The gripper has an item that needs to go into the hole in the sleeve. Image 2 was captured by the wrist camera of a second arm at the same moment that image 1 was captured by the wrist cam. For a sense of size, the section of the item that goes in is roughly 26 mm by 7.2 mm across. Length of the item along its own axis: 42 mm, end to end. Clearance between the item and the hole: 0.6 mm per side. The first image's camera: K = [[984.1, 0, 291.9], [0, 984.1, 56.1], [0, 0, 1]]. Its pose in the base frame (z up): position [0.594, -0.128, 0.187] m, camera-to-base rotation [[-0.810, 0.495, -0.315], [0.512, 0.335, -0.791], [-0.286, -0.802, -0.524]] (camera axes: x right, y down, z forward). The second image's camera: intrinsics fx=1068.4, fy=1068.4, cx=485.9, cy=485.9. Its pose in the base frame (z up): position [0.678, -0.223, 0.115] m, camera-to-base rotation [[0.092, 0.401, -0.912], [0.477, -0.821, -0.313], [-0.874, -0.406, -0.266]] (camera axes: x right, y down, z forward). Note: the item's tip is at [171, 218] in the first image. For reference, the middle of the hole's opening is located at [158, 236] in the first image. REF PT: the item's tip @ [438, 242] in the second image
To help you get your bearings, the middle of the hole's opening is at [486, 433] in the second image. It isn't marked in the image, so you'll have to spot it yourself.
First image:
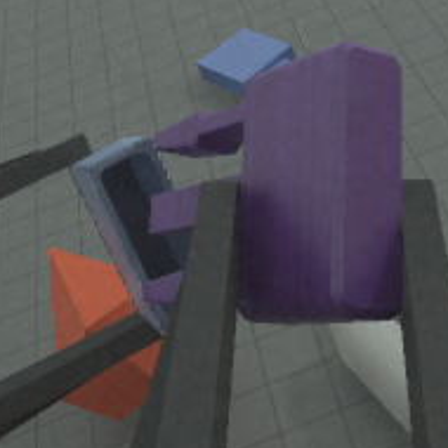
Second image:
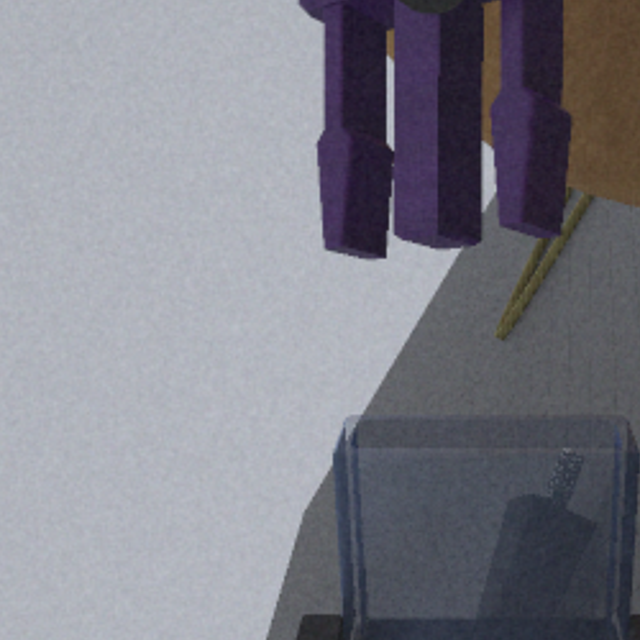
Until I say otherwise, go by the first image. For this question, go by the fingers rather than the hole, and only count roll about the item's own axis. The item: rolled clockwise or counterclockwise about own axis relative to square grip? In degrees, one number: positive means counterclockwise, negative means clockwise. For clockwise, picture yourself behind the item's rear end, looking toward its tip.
-3
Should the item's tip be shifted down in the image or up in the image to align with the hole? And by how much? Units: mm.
Down, 4.2 mm
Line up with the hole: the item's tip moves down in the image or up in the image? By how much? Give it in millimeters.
Down, 4.2 mm
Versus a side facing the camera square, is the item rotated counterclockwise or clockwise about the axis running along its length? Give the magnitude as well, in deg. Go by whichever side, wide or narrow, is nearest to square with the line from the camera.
Clockwise, 17 deg
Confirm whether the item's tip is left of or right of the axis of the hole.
Left
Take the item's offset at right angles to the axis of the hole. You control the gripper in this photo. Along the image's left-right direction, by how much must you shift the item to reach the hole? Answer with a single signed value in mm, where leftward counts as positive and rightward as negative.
-1.8 mm
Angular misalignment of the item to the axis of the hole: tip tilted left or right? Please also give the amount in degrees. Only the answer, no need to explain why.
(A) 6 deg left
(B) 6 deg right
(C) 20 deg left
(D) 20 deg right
C
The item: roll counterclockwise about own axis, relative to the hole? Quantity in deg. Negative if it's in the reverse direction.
-34
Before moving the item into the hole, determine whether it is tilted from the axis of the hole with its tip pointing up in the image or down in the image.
Down
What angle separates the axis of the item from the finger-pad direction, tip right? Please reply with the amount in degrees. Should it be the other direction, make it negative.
-39
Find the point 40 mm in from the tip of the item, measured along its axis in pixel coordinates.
[360, 178]
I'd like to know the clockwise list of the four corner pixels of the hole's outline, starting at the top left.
[96, 171], [145, 147], [217, 300], [170, 326]
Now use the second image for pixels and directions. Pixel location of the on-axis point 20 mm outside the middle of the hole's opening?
[486, 236]
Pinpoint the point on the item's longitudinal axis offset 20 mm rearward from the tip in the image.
[439, 31]
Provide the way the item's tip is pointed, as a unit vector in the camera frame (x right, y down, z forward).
[-0.01, 1.00, 0.03]
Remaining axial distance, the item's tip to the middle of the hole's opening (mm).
19.4 mm
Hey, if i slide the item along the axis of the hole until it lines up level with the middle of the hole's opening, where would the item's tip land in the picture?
[441, 432]
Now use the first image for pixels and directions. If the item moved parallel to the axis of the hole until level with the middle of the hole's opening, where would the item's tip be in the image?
[147, 210]
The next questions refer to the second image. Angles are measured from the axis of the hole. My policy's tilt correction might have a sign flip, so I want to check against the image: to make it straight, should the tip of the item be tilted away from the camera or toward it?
The tip should be tilted away from the camera.
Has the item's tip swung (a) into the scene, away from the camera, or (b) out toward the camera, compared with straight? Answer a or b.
b
